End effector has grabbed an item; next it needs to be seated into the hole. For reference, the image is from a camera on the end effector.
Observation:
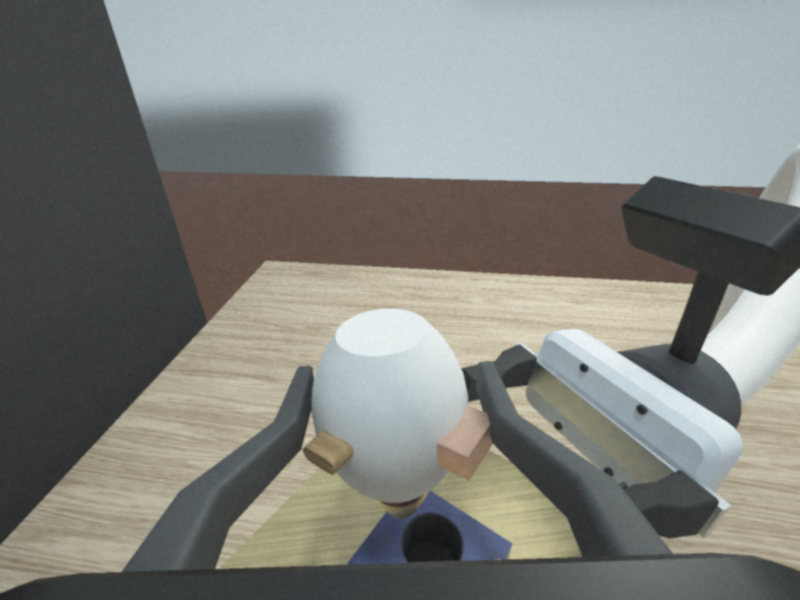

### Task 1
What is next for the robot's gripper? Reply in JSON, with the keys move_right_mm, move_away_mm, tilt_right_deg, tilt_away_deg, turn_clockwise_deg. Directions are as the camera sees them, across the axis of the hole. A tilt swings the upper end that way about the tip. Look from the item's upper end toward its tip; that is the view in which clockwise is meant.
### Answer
{"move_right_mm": 12.9, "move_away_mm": -10.1, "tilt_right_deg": 4, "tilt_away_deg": -7, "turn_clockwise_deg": 0}
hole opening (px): x=432, y=543
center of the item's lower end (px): x=402, y=506
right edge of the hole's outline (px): x=461, y=544
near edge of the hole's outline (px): x=432, y=576
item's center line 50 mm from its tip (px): x=391, y=416
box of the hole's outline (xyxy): [402, 514, 461, 576]
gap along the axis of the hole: 8.7 mm
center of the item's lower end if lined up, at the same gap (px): x=432, y=532
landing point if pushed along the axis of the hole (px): x=402, y=517
